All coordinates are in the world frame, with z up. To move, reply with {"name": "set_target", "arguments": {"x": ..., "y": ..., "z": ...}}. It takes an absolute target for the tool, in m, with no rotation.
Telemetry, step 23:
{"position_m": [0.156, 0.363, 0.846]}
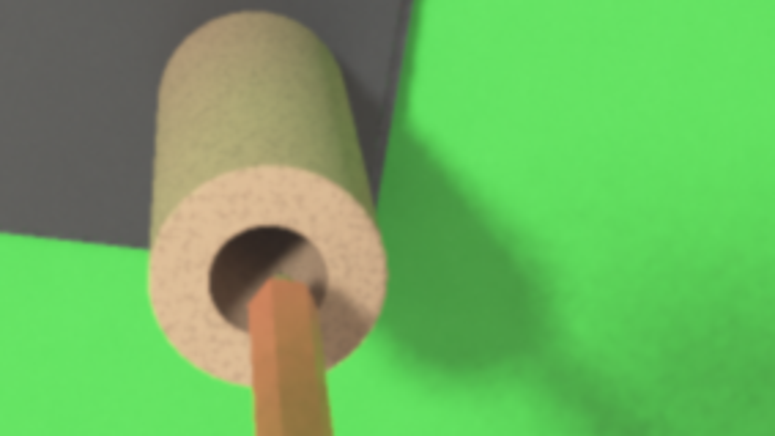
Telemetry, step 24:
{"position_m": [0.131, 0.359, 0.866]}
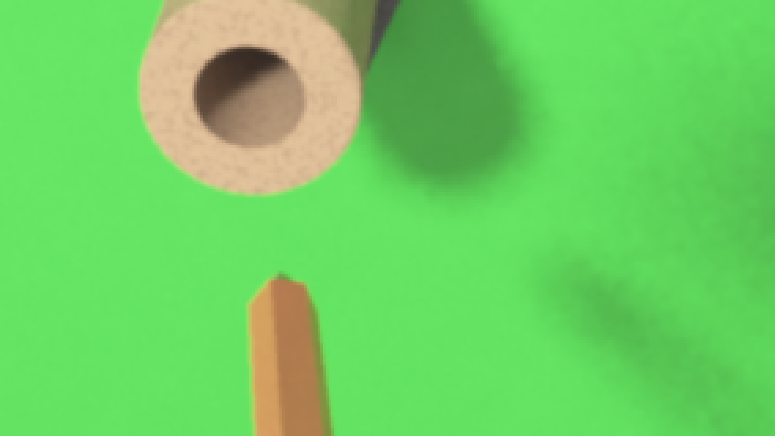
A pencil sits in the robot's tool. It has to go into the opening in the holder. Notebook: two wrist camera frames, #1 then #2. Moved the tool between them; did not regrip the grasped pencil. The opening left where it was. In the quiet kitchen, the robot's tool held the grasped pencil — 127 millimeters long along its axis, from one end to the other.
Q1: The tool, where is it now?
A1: [0.131, 0.359, 0.866]

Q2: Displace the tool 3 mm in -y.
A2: {"name": "set_target", "arguments": {"x": 0.131, "y": 0.356, "z": 0.866}}
